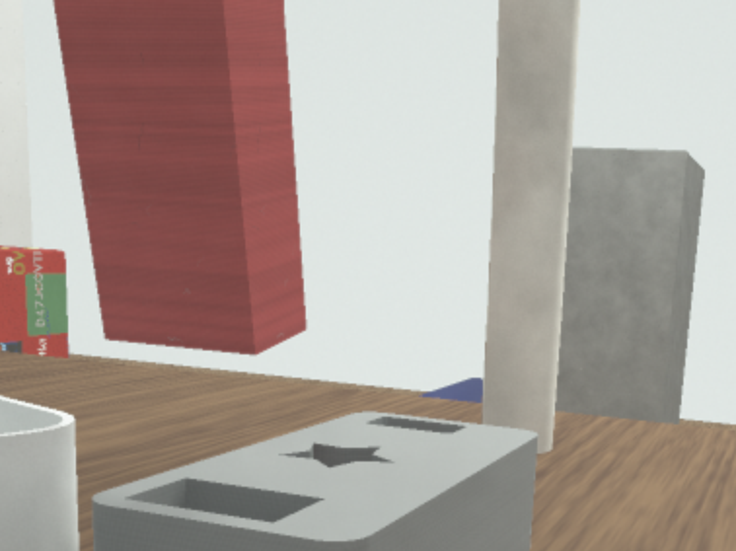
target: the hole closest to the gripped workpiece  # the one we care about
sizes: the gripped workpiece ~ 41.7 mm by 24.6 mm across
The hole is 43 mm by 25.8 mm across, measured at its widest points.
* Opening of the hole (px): (226, 498)
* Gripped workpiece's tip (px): (207, 334)
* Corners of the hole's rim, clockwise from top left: (122, 498), (185, 477), (325, 498), (273, 522)
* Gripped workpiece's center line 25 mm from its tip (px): (196, 232)
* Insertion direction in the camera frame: [-0.06, 0.97, 0.22]
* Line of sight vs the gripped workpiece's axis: 76°
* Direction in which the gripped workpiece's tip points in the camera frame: [-0.01, 0.92, 0.38]
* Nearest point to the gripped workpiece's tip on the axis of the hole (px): (226, 335)
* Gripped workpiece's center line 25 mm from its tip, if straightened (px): (207, 231)

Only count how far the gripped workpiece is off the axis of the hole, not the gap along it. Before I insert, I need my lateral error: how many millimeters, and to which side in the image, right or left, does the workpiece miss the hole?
4.4 mm, left

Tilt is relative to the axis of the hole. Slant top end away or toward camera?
away

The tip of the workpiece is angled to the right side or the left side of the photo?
It is angled to the right side.

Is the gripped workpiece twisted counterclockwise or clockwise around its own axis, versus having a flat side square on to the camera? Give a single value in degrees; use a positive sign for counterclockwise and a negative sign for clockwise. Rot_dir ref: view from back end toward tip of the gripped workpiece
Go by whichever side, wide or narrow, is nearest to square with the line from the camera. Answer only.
-35
